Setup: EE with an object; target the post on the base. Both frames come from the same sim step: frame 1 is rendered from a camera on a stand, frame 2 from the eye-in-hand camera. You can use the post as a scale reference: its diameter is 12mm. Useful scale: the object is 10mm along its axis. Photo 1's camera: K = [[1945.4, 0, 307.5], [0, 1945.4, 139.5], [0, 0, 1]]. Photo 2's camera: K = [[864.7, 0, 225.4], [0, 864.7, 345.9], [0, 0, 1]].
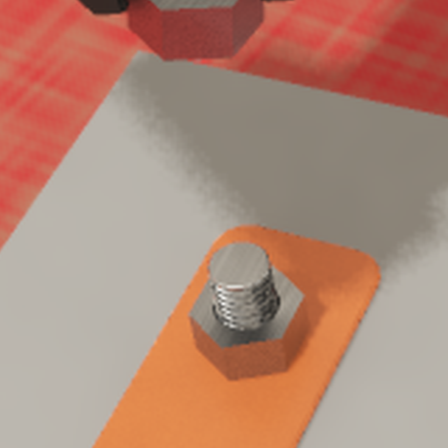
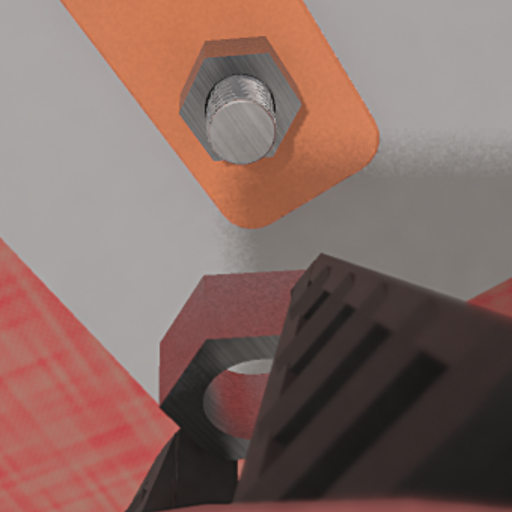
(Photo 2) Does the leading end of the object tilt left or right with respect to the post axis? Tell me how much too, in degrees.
Left, 1°

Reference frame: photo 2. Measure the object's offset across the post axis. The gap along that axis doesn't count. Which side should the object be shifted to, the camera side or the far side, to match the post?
The camera side, 1 mm.

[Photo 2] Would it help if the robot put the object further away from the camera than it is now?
No

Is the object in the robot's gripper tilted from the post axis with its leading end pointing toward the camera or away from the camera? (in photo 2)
Toward
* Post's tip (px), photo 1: (238, 263)
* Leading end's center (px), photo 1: (196, 25)
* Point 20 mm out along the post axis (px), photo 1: (223, 188)
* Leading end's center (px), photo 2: (256, 335)
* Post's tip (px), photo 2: (242, 133)
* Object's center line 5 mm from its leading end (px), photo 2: (259, 366)
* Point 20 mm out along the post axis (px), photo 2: (246, 185)
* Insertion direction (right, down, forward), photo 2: [-0.02, -0.59, 0.81]
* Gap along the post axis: 58 mm
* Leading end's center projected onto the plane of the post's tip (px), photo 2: (240, 137)
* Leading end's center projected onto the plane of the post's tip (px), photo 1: (242, 263)
